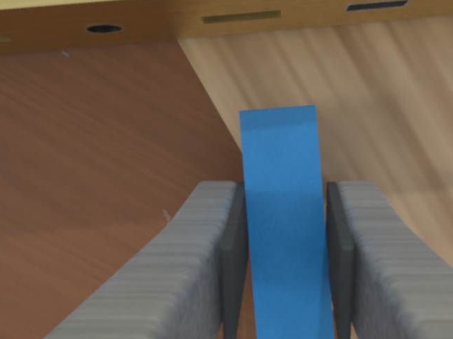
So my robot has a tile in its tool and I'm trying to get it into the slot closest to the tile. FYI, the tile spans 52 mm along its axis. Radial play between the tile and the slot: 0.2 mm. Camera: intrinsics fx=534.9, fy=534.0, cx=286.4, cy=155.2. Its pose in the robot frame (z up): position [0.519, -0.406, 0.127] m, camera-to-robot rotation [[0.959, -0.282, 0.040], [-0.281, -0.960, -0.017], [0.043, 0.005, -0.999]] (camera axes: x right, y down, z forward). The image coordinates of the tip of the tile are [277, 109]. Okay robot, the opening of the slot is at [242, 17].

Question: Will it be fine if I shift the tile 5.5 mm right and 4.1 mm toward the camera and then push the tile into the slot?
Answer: Not yet. That move goes the wrong way. Shift the tile 5.5 mm left and 4.1 mm toward the camera. Then push it straight in.

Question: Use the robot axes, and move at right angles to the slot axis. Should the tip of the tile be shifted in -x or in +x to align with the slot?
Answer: -x

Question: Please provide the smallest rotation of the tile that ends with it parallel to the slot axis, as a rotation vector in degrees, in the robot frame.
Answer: [1, 0, 1]

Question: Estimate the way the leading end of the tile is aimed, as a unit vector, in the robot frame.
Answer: [0.21, 0.98, -0.02]

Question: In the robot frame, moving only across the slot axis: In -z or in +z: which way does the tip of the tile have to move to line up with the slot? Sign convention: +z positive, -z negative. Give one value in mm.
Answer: 4.0

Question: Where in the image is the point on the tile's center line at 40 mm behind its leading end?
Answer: [292, 295]

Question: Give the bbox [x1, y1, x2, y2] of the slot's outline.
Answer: [200, 9, 282, 24]

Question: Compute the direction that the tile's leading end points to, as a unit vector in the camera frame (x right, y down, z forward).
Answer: [-0.08, -1.00, 0.01]

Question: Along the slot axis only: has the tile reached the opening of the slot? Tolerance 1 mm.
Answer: no

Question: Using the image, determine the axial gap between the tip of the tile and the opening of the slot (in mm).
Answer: 19.3 mm

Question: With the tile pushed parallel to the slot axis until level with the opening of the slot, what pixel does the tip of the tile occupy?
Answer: [268, 19]

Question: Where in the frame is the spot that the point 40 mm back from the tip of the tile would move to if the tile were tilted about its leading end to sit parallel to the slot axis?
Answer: [295, 294]
